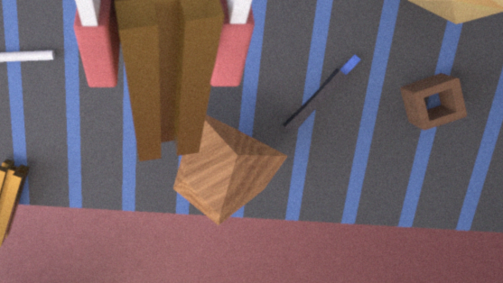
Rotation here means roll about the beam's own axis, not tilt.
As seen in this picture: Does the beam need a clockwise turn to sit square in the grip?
yes

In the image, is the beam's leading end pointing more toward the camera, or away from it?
away

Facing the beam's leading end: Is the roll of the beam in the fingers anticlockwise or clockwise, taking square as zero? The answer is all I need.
clockwise

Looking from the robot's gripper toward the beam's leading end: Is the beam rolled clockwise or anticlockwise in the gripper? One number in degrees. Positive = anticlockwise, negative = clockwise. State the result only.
9
